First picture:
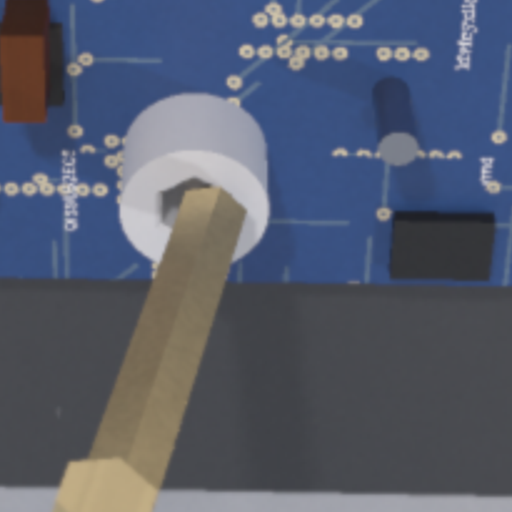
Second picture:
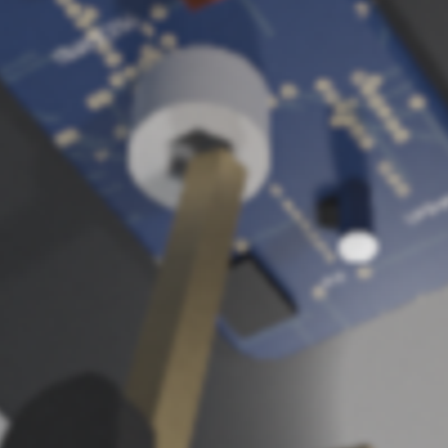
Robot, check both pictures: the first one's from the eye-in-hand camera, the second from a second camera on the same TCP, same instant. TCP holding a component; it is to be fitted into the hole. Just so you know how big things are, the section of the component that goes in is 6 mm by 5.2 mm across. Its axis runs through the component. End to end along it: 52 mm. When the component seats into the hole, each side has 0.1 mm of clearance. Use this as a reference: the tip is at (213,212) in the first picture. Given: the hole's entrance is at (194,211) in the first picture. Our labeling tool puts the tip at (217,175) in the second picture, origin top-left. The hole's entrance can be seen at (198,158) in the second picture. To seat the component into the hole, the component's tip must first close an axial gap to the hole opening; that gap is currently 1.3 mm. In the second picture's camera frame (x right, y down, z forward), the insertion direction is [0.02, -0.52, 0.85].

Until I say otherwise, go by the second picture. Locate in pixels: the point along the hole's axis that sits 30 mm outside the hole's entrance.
(187,407)
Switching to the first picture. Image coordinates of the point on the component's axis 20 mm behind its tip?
(158,373)
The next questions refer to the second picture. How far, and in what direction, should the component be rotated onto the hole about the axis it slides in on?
12 degrees counterclockwise
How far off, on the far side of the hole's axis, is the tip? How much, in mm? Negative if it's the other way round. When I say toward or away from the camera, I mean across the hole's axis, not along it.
0.8
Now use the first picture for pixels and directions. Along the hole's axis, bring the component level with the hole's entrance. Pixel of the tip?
(213,202)
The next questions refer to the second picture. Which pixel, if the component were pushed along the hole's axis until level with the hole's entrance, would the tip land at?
(217,166)
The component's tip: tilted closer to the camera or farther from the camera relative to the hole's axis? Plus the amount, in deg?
10° farther
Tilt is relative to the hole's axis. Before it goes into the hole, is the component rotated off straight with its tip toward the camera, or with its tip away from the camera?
It's rotated with its tip away from the camera.
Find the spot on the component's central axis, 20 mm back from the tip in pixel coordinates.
(186,299)
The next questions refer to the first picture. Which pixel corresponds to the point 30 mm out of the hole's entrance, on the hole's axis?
(189,475)
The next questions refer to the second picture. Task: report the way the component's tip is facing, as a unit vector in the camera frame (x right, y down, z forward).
[0.12, -0.36, 0.93]
